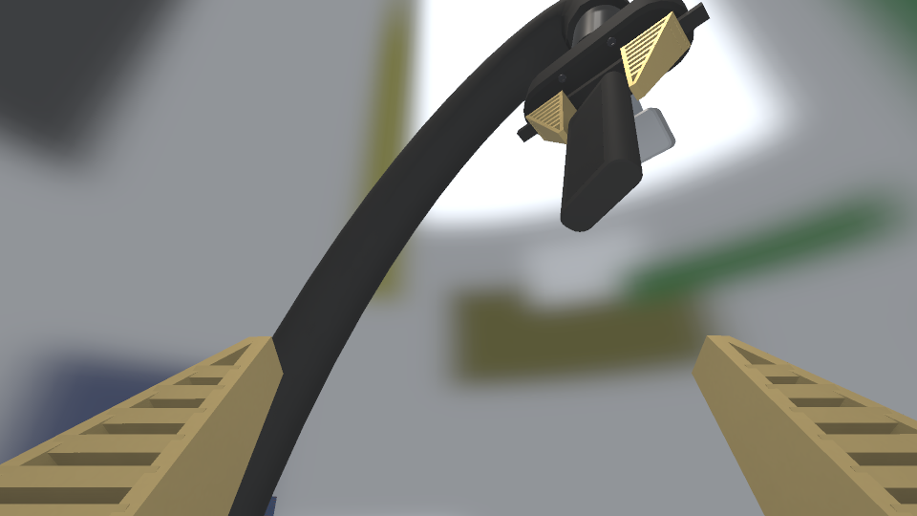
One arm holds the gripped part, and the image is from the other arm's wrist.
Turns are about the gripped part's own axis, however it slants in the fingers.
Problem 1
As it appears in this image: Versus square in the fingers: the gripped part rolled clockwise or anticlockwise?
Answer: anticlockwise
